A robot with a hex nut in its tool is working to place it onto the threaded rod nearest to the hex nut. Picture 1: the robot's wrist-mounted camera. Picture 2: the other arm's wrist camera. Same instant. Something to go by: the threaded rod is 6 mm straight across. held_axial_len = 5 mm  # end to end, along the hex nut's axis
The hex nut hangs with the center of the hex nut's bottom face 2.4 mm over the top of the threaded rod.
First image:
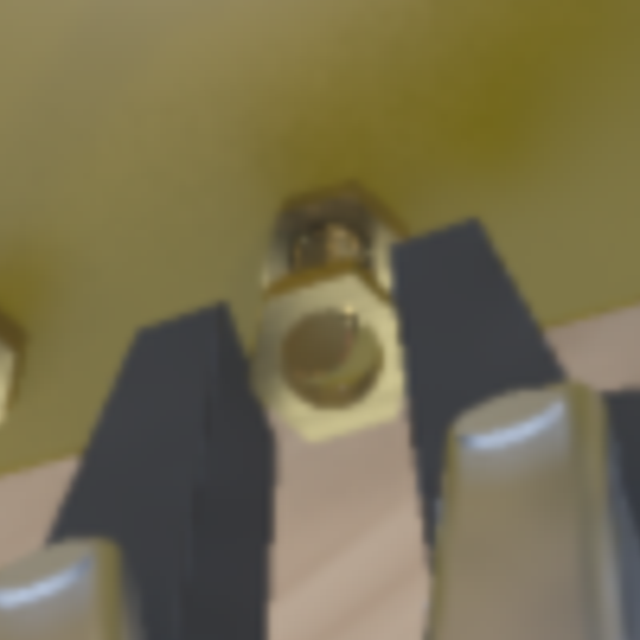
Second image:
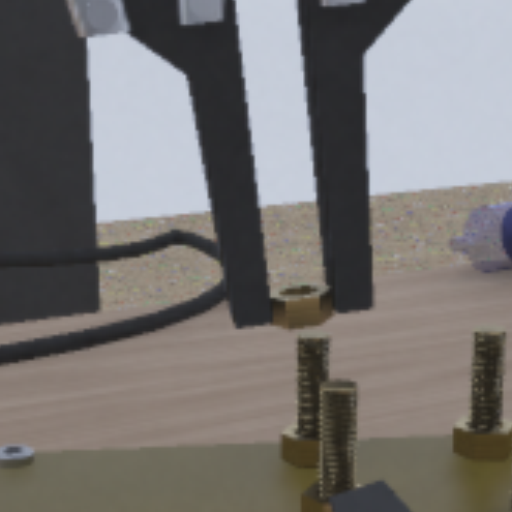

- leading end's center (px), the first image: (330, 337)
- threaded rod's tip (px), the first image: (307, 336)
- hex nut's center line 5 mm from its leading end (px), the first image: (331, 359)
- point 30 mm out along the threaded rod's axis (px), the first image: (245, 506)
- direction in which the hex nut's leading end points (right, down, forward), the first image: [-0.04, -0.19, 0.98]
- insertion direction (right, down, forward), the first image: [0.07, -0.23, 0.97]
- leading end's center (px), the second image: (301, 321)
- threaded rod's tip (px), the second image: (313, 334)
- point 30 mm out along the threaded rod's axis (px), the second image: (314, 152)
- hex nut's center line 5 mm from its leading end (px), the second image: (298, 291)
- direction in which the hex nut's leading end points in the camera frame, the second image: [0.12, 0.92, 0.36]
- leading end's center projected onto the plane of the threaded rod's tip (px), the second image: (301, 335)
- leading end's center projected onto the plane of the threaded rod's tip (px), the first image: (334, 326)

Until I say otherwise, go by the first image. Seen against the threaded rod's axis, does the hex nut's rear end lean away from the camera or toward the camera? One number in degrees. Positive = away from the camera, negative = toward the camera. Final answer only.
-4

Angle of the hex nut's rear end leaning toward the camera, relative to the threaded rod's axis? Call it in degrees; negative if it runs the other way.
4

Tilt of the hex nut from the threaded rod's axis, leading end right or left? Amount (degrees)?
left, 5 degrees

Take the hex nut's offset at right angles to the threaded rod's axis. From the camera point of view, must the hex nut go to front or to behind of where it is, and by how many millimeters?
To behind, 1.3 mm

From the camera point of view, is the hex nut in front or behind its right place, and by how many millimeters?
In front, 1.3 mm
